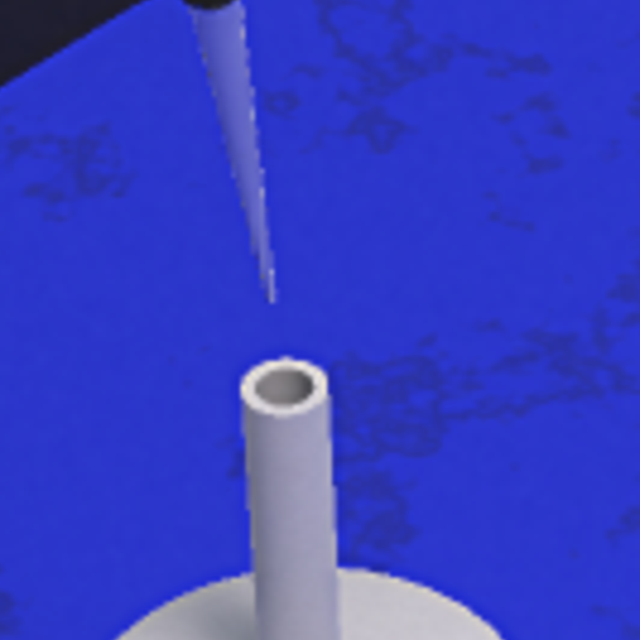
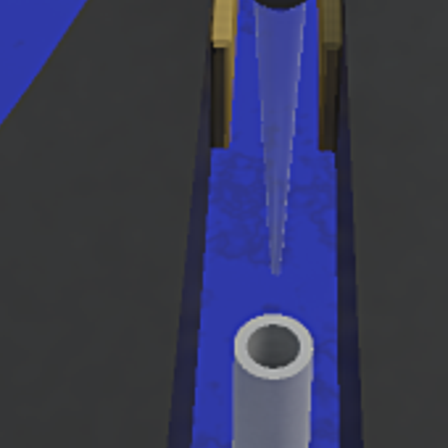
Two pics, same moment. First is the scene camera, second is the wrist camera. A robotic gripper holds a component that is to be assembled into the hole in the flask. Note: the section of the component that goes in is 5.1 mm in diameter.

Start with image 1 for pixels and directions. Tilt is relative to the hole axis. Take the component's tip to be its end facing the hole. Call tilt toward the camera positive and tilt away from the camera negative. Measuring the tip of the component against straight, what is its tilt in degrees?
-2°
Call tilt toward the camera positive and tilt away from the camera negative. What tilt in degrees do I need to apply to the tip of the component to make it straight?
+2°
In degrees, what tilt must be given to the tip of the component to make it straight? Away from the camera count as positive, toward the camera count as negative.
-2°
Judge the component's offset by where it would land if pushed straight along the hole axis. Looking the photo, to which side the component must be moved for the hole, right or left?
Right
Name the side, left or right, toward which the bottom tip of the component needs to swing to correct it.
left
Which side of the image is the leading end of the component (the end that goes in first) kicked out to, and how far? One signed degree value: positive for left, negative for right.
-5°
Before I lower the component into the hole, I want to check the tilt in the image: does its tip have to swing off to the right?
No
